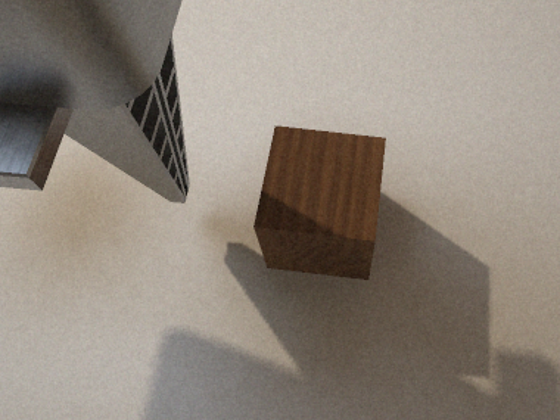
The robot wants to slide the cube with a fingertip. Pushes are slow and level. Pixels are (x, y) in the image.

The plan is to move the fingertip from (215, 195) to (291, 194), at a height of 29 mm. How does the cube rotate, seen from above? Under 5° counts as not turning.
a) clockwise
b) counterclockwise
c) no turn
c

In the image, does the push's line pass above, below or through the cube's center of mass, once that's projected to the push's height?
Through it

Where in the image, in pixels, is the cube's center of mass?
(323, 206)
